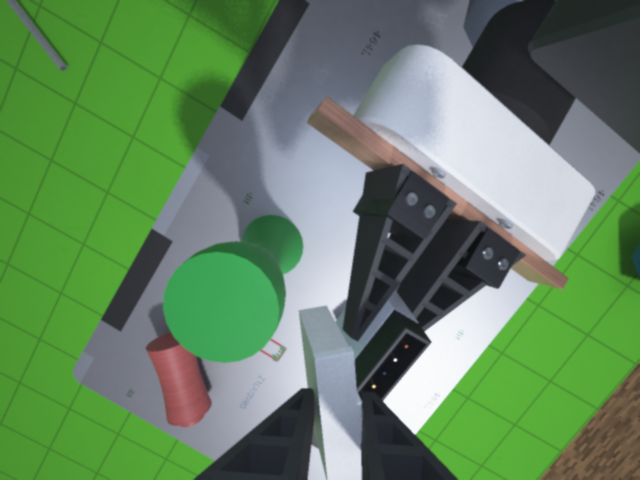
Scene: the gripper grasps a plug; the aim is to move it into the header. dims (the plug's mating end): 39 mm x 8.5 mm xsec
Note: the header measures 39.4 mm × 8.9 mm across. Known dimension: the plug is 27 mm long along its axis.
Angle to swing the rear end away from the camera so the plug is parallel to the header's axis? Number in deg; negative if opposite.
2
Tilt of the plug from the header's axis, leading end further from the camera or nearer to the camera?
Further
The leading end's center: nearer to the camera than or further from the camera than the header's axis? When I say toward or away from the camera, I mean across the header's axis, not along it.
Nearer
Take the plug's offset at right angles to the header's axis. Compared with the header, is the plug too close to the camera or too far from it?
Too close
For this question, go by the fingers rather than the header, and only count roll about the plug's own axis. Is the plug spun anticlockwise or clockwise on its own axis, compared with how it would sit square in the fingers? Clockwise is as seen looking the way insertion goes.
Anticlockwise
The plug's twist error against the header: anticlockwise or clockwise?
The twist error is anticlockwise.
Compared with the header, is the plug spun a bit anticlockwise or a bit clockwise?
anticlockwise
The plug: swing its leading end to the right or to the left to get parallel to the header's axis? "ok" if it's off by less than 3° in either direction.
Right
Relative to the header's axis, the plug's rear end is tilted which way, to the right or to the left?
Right
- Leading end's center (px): (318, 364)
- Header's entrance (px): (380, 383)
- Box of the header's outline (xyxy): [335, 332, 427, 429]
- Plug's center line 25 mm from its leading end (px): (339, 423)
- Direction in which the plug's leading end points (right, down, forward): [-0.21, -0.25, 0.95]
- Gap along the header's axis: 1.5 mm
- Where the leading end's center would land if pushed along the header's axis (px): (317, 361)
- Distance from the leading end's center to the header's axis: 23.2 mm
